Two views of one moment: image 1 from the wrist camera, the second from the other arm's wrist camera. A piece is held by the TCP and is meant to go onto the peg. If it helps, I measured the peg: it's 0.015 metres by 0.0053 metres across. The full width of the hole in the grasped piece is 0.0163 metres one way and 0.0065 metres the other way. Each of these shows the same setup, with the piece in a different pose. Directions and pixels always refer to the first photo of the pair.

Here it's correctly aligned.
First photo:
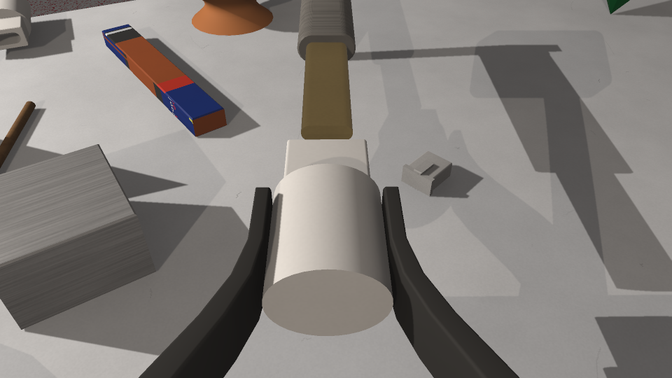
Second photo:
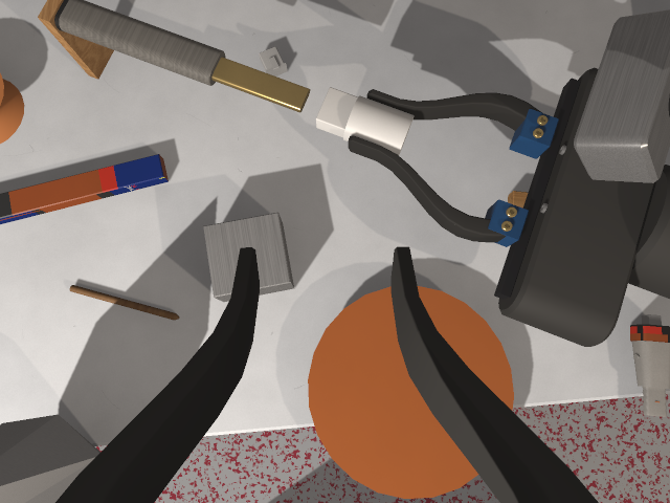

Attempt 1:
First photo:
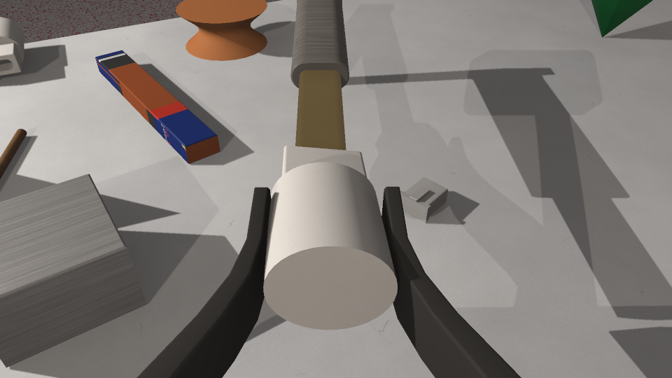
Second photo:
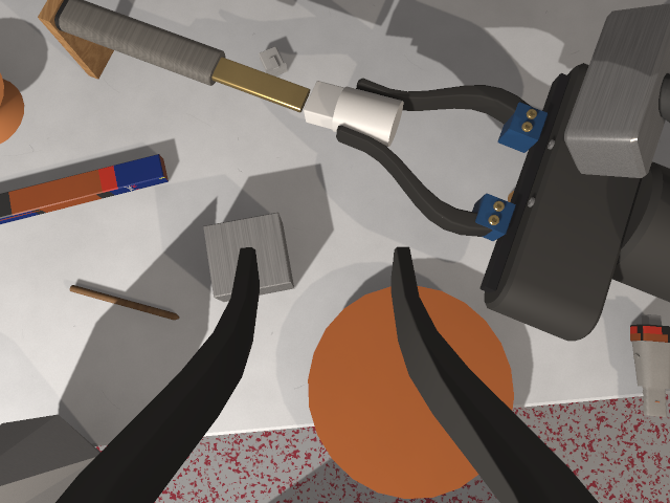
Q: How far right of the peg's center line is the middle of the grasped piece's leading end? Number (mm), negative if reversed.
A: 0.1
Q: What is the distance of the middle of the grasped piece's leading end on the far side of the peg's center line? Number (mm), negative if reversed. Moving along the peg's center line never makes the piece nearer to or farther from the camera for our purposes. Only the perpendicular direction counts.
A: -1.8
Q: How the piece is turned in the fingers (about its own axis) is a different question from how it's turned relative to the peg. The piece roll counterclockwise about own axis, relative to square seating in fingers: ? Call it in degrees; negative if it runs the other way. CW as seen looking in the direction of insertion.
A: -7
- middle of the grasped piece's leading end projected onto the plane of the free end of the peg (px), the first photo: (321, 158)

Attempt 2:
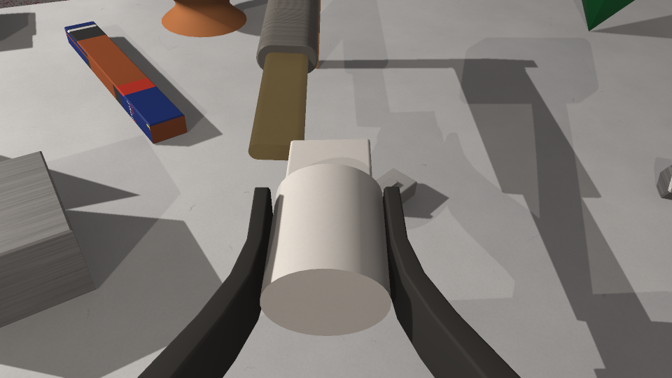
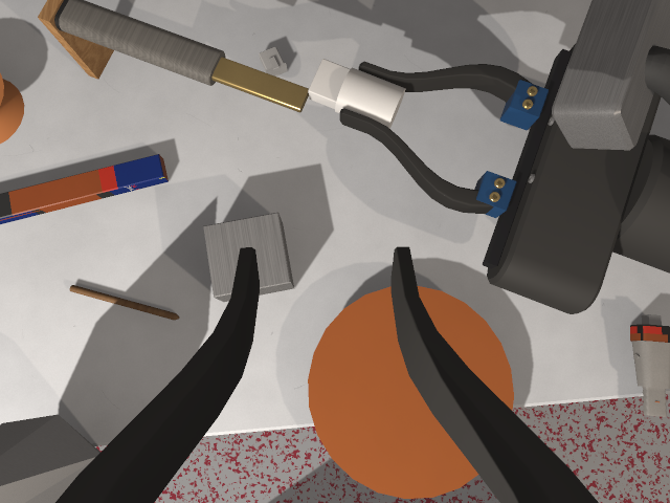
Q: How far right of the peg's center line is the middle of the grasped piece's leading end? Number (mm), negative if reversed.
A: 15.1
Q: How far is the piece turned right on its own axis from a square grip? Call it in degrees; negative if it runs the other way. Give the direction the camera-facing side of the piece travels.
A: -3
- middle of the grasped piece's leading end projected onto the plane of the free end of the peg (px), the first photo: (331, 155)

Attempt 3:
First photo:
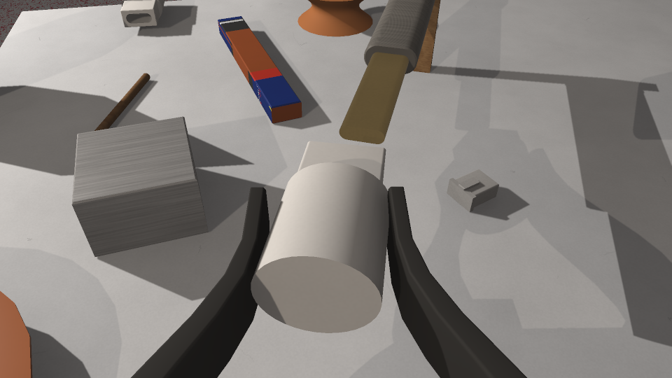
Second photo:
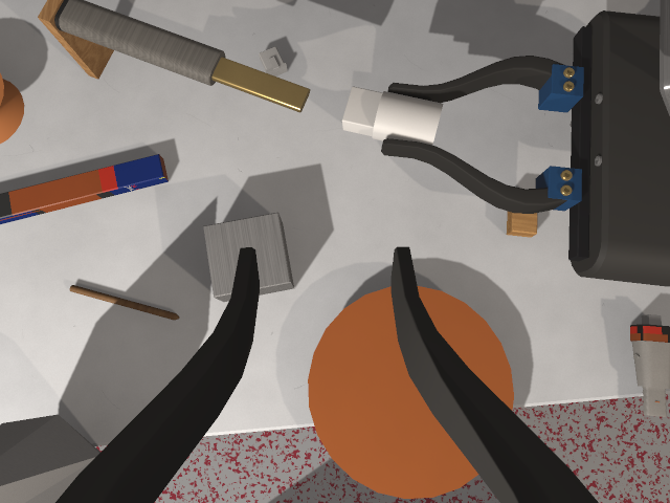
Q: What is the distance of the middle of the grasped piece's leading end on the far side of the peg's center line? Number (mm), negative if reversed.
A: -8.0
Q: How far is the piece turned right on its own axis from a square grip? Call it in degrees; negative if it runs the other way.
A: 1
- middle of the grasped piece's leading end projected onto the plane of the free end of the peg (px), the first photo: (364, 113)
